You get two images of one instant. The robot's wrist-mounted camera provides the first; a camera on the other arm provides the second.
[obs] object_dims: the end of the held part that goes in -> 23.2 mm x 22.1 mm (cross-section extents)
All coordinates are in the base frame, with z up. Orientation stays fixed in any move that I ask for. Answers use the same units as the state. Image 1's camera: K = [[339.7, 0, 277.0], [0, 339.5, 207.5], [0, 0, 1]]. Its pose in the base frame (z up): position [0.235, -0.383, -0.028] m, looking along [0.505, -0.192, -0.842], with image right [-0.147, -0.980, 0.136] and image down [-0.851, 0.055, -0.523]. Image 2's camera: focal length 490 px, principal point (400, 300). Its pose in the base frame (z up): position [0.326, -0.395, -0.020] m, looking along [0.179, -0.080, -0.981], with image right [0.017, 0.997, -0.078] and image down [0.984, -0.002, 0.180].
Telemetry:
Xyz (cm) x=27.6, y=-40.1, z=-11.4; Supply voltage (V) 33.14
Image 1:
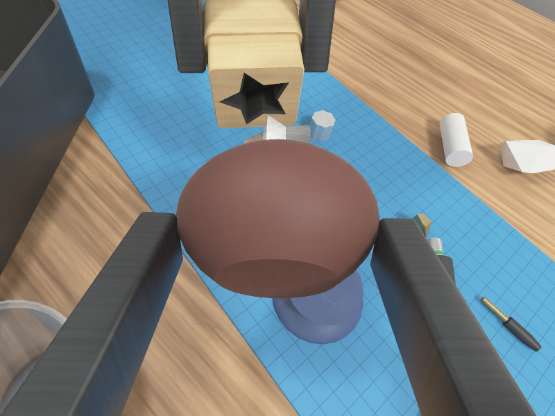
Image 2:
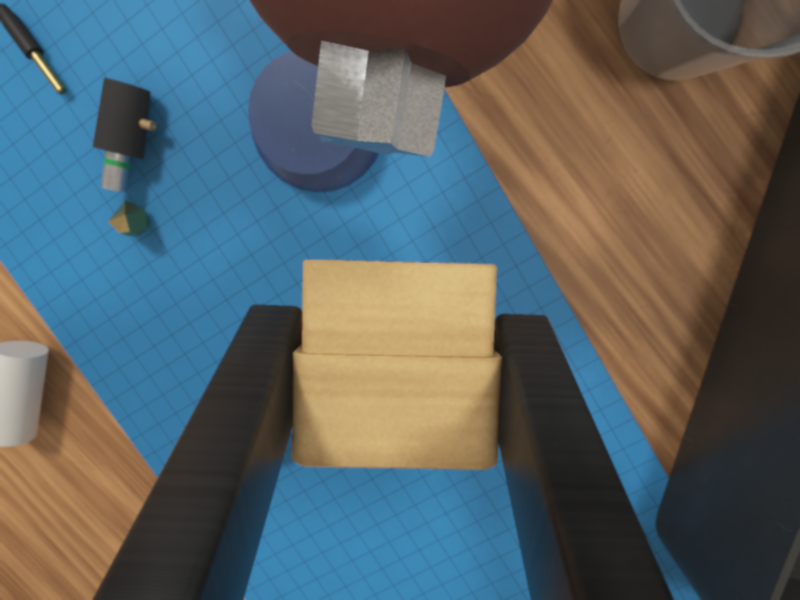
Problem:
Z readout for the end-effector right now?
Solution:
-11.4

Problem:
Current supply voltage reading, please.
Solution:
33.14 V
